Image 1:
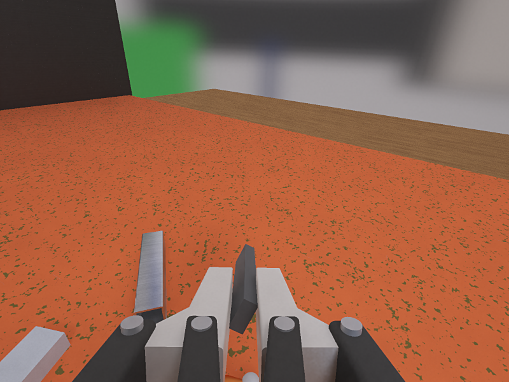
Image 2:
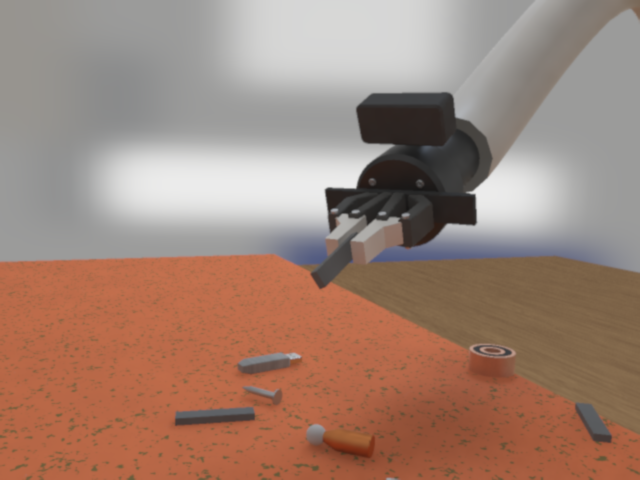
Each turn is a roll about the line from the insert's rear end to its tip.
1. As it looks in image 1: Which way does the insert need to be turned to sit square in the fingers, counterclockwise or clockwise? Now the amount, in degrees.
Counterclockwise, 26.2 degrees

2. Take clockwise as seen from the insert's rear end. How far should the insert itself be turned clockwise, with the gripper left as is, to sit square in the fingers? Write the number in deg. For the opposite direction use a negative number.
-26.2

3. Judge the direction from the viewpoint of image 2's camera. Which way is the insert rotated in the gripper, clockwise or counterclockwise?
Counterclockwise

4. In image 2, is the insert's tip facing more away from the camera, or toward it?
Toward

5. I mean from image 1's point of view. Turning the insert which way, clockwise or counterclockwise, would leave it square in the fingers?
Counterclockwise
